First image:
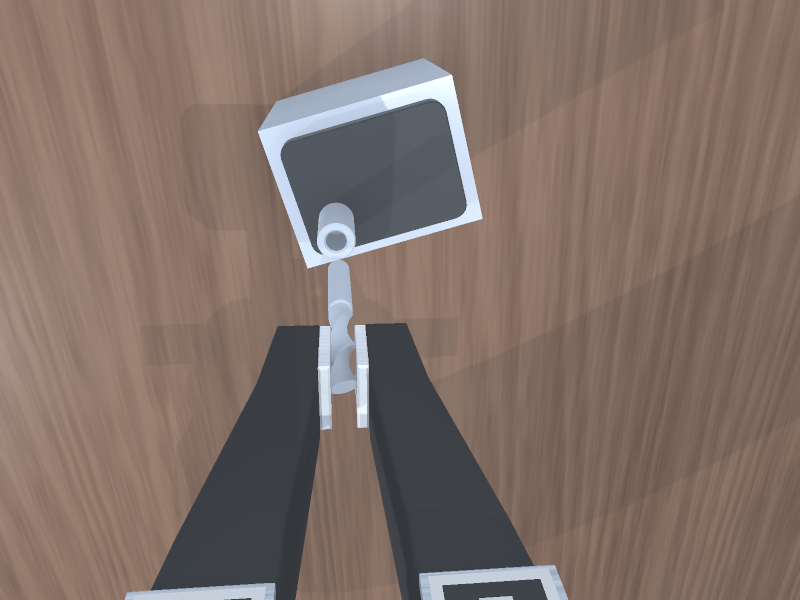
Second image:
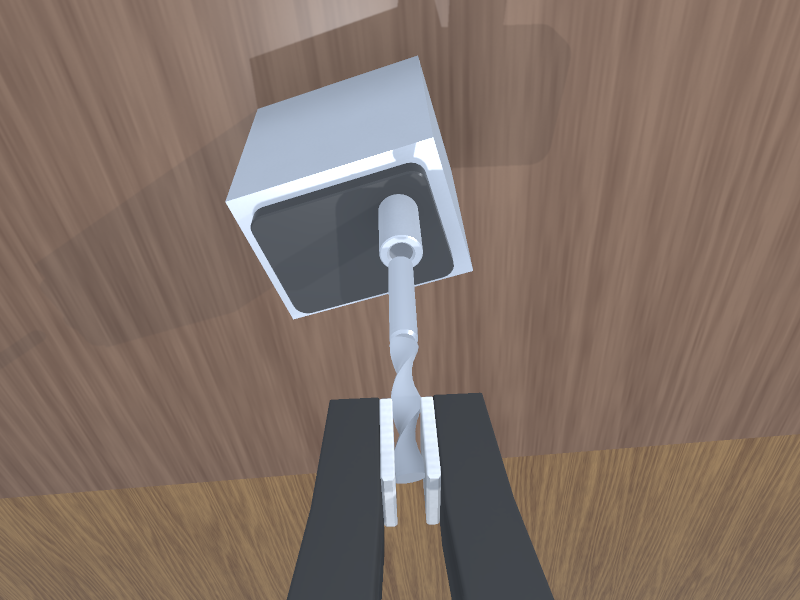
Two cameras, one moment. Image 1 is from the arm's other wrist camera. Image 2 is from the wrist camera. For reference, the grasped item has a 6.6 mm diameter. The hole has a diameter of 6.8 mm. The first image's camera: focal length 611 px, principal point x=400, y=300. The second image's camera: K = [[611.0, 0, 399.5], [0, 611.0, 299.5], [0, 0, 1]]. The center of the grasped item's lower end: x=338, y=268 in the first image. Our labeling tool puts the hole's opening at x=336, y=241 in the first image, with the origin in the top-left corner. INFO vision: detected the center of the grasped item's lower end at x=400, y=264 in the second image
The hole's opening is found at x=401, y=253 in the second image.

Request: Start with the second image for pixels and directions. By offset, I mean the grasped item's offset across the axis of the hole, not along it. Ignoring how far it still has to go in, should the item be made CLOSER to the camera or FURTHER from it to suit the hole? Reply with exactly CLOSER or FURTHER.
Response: FURTHER
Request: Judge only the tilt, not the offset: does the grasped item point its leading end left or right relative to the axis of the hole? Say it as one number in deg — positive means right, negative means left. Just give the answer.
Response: 1
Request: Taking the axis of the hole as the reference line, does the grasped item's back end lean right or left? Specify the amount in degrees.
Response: left, 1°
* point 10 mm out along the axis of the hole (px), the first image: x=336, y=252
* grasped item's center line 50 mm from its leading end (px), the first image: x=342, y=349
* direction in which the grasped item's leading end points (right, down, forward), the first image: [-0.11, -0.43, 0.90]
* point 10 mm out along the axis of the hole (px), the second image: x=402, y=275
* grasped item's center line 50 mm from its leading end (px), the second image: x=406, y=410
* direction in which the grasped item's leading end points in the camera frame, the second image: [-0.03, -0.64, 0.77]
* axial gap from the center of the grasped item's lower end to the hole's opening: 12 mm
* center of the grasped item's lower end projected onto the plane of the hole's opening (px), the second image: x=398, y=240
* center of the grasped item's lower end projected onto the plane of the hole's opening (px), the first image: x=338, y=255
